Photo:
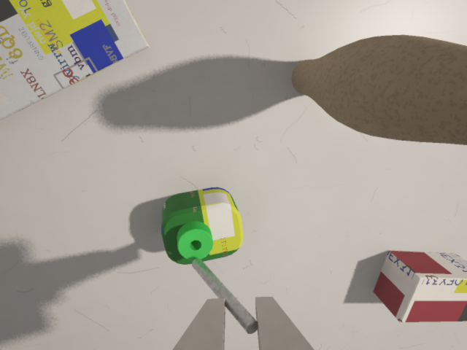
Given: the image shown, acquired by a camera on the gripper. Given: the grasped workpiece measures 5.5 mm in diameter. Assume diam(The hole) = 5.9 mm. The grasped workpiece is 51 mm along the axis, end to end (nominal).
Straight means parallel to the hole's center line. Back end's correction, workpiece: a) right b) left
b

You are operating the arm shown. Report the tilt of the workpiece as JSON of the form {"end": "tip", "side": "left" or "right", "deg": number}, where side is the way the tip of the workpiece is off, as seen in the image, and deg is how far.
{"end": "tip", "side": "left", "deg": 21}

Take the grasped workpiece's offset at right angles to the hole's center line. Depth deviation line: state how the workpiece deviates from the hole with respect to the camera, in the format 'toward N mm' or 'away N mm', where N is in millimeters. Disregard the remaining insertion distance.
away 8.8 mm

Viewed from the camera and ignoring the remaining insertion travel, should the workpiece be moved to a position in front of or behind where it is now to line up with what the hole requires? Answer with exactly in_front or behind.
in_front
